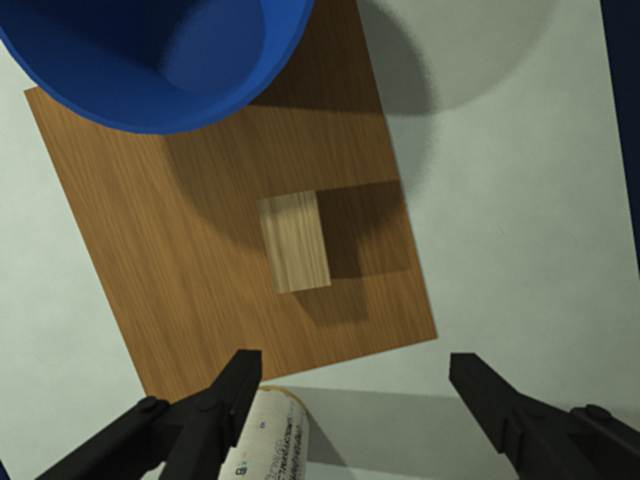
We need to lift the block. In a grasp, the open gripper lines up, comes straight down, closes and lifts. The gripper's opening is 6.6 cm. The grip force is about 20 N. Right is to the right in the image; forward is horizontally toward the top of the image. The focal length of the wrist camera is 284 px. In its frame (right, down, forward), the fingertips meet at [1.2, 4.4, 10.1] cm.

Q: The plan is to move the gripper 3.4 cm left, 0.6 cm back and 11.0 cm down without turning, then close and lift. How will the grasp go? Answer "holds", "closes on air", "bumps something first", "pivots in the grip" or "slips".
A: slips
